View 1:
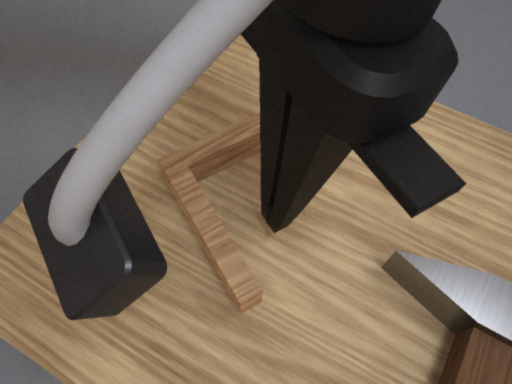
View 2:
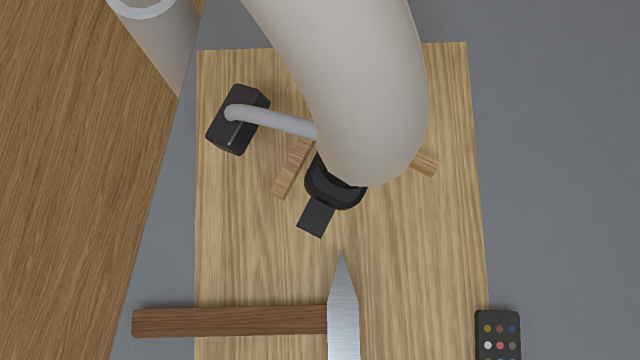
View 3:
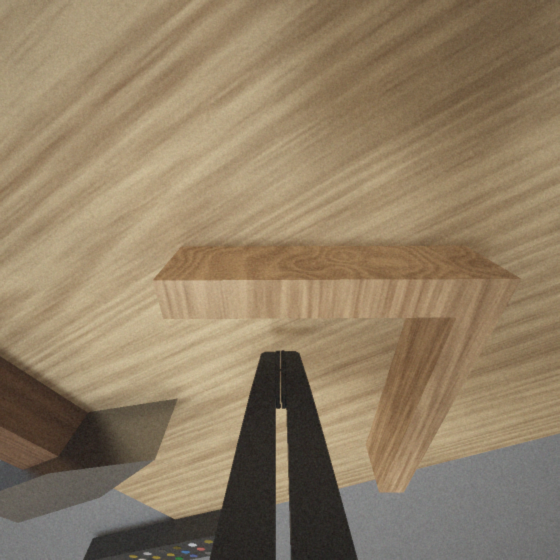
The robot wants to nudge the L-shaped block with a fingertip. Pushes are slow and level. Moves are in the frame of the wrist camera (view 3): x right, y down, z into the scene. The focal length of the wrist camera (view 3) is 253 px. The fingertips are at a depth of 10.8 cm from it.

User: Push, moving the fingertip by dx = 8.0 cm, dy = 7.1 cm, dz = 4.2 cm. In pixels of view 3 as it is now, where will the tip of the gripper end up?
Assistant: (414, 455)

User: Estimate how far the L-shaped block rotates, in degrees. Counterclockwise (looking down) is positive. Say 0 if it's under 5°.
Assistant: 15
